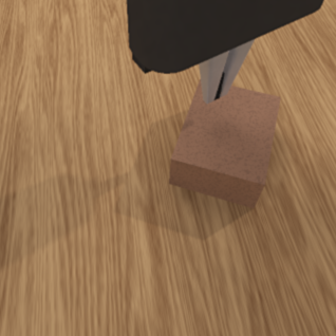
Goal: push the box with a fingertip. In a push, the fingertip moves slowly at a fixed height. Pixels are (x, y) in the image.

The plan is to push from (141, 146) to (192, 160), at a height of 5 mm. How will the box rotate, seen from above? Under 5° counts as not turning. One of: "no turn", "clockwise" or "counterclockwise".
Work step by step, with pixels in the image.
In the image, it goes mostly right.
The center of mass is at (225, 139). Projected to the push's height, it's at (223, 148).
The push's line passes below the center of mass.
Pushing right, below the center of mass, turns it counterclockwise.
Answer: counterclockwise
